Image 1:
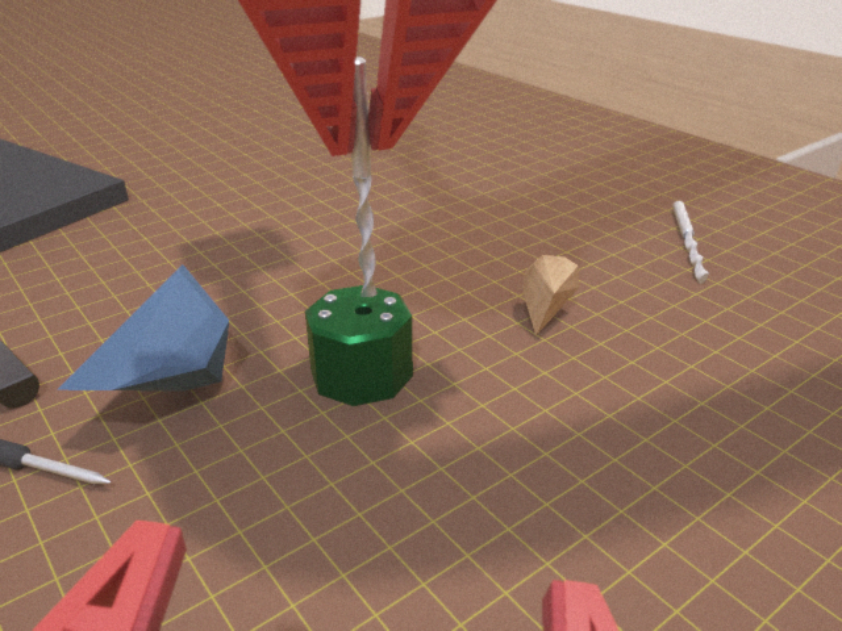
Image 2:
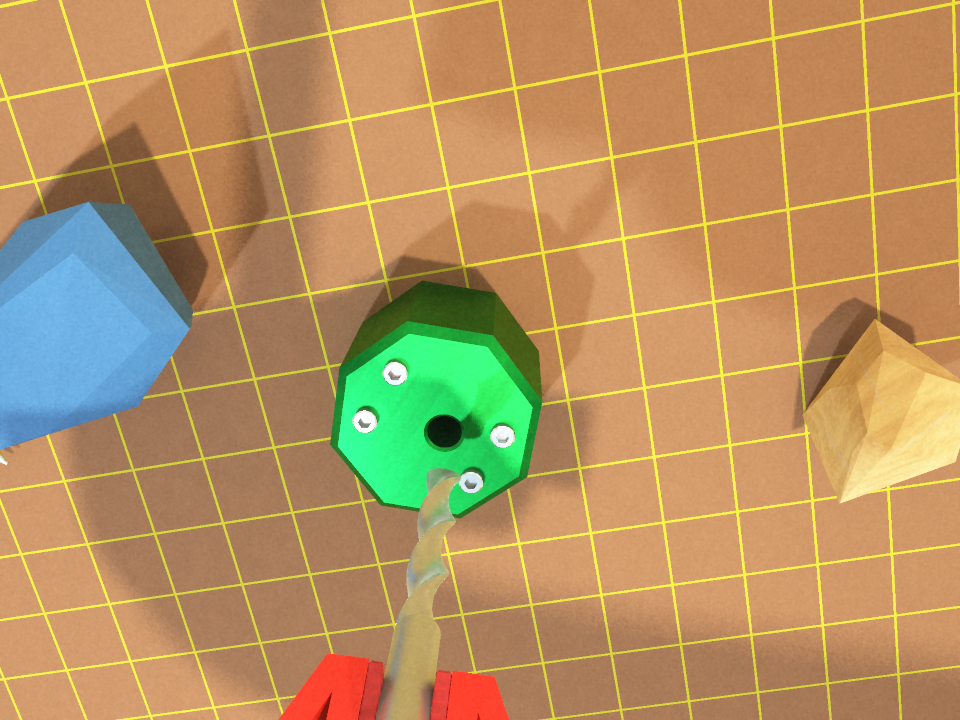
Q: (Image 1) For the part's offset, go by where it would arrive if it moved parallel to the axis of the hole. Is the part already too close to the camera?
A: Yes
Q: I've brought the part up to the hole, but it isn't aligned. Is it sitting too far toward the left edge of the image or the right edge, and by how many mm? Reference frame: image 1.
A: The right edge, 2.1 mm
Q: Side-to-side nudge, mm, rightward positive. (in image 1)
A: -2.1 mm
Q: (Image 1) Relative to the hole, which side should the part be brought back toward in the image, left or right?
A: Left
